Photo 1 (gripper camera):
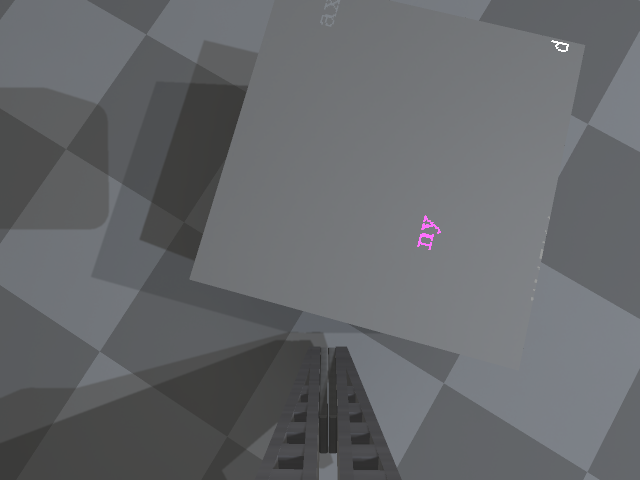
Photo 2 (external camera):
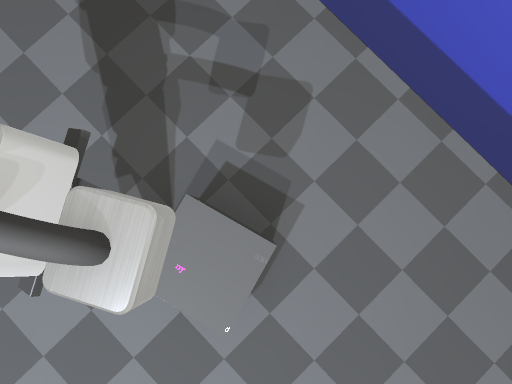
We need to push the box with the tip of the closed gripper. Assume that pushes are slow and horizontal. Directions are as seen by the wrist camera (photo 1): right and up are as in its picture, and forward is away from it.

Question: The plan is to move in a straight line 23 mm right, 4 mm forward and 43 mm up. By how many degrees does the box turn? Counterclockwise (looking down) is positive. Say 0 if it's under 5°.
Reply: 19

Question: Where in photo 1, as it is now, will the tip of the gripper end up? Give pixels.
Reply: (393, 237)

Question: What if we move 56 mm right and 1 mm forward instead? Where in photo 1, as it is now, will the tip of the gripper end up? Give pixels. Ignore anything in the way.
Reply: (490, 362)

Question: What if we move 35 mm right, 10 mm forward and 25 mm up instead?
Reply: (421, 287)

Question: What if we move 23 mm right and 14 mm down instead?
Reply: (395, 404)
